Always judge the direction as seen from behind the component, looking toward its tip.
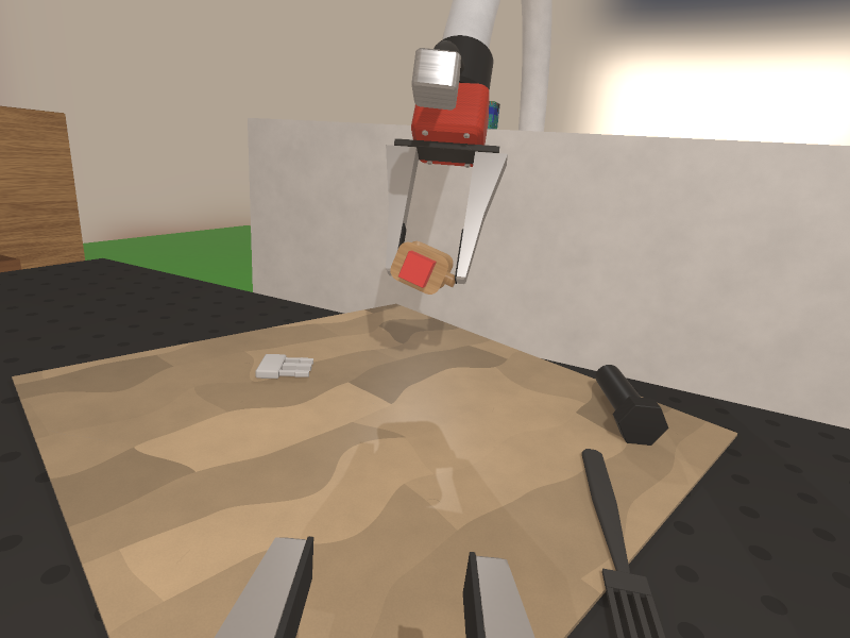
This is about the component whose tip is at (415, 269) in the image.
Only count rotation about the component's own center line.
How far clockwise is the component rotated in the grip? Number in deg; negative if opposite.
-18.0
